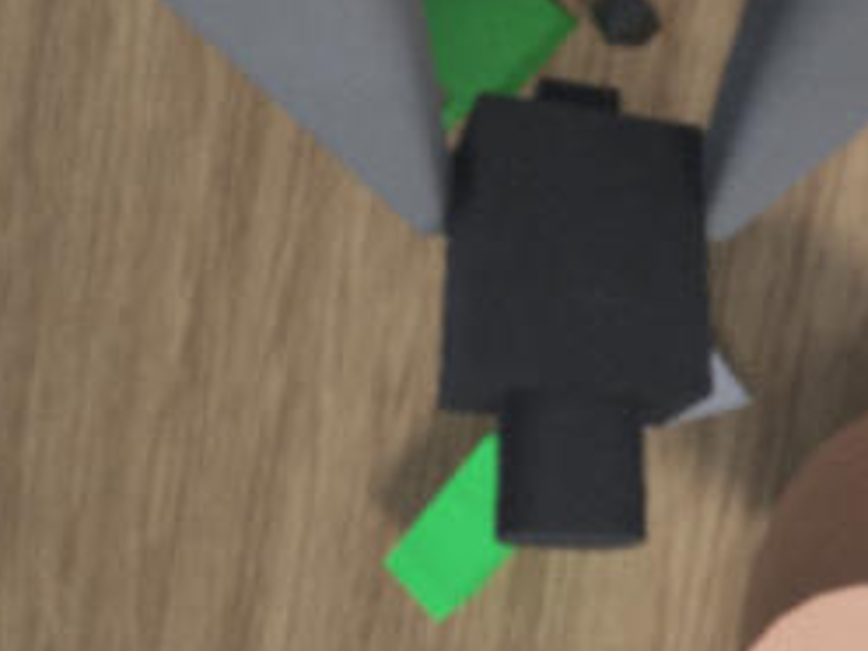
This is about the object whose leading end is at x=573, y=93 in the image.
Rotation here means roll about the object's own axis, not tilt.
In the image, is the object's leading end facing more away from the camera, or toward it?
Away
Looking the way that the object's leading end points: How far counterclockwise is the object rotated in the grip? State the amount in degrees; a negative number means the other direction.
-15
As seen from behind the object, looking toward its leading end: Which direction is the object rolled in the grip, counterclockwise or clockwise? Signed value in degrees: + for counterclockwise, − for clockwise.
-15
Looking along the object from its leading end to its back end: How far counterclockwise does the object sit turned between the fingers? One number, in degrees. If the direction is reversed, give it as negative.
15
